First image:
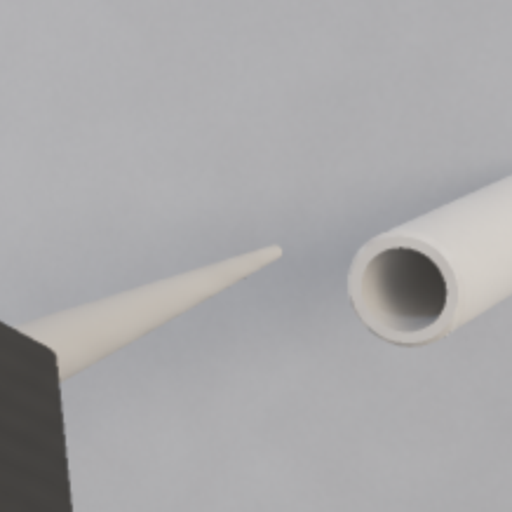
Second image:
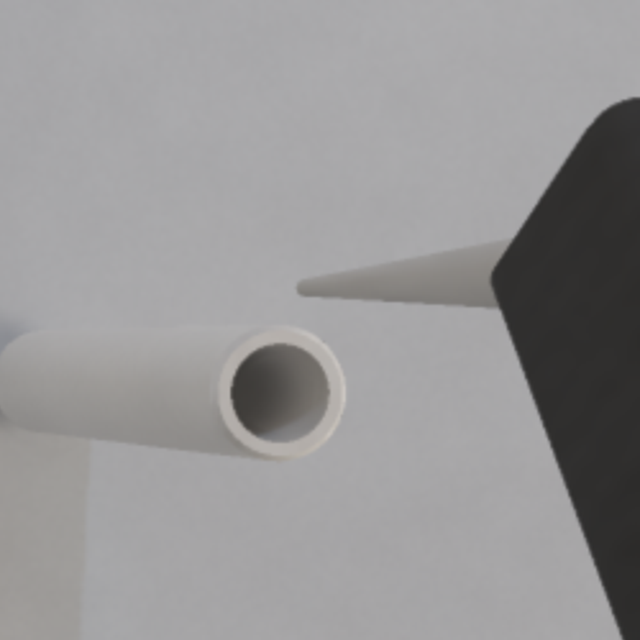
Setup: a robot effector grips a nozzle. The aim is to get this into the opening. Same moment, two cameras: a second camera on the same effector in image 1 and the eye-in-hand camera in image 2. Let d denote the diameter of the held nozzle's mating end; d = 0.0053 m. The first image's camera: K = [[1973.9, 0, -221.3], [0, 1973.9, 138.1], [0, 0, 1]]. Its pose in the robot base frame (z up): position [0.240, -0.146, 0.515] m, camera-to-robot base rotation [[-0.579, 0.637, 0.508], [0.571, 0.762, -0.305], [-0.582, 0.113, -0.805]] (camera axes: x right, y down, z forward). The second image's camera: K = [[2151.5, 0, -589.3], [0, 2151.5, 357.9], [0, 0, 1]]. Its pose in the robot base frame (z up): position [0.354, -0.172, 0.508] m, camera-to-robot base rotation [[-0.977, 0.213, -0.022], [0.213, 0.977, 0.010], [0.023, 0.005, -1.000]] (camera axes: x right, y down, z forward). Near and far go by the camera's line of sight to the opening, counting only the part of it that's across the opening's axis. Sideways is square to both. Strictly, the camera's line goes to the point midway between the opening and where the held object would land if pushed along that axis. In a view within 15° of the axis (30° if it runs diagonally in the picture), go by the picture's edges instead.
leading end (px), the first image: [275, 251]
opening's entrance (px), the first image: [403, 289]
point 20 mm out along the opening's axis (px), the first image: [306, 341]
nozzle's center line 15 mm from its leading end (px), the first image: [181, 292]
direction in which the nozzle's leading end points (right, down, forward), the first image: [0.61, -0.14, 0.78]
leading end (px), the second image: [305, 287]
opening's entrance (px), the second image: [280, 393]
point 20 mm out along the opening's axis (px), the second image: [432, 400]
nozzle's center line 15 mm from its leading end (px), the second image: [414, 280]
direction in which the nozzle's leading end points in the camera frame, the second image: [0.03, -0.01, 1.00]
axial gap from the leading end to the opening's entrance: 11 mm
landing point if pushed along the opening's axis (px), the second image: [234, 292]
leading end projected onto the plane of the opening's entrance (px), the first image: [327, 229]
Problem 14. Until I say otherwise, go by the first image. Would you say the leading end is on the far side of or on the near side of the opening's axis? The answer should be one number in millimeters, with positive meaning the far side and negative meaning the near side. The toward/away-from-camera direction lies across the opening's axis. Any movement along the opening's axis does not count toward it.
3
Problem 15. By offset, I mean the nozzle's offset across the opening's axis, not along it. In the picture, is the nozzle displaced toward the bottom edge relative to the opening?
No
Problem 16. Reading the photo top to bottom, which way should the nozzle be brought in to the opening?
Toward the bottom
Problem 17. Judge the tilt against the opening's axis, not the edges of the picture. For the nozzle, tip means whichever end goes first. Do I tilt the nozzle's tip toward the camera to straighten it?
No.
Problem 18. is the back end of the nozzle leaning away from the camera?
yes
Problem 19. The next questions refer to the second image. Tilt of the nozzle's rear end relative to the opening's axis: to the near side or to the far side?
near side
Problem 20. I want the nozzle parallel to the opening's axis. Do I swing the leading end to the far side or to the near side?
near side
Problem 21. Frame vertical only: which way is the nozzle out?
Toward the top
